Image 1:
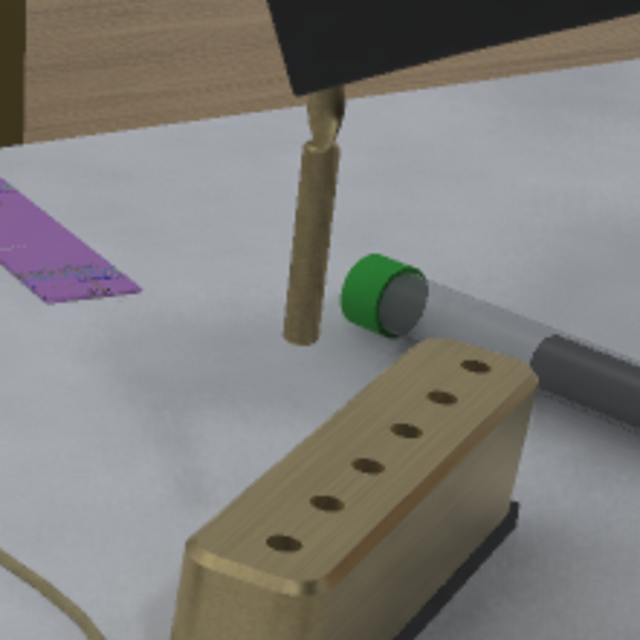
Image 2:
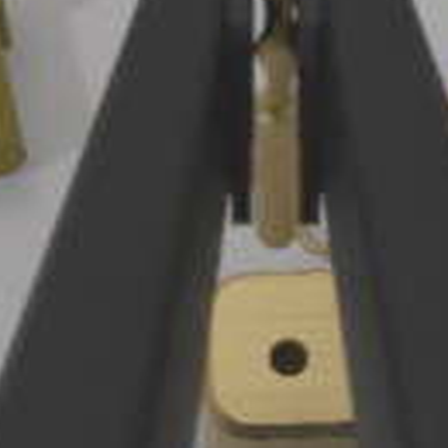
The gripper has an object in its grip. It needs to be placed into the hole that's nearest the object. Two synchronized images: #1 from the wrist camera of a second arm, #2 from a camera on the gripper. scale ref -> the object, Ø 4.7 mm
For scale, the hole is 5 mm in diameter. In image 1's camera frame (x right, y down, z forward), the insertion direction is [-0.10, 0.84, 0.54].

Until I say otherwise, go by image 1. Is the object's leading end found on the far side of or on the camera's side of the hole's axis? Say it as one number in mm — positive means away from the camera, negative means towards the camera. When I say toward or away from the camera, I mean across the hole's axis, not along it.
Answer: -0.5
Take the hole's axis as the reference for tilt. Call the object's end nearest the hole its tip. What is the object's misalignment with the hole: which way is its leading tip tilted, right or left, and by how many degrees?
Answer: Right, 3.6 degrees
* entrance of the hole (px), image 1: [284, 543]
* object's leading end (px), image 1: [300, 340]
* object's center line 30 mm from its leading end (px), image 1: [325, 113]
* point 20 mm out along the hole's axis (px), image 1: [308, 411]
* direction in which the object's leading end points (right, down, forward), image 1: [-0.04, 0.86, 0.51]
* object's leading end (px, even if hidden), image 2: [276, 232]
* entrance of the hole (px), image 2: [288, 357]
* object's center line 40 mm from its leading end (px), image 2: [275, 20]
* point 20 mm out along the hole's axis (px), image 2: [289, 289]
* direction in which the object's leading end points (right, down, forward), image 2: [0.00, 0.65, 0.76]
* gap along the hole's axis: 29.9 mm
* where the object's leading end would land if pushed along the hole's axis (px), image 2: [276, 339]
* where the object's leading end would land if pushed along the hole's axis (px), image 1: [264, 542]
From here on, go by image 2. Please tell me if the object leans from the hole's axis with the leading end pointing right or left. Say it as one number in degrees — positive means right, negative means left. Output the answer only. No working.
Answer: 0.2
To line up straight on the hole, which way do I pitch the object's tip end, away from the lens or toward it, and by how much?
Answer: Away from the lens, 3.8°
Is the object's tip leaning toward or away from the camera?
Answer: It's leaning toward the camera.
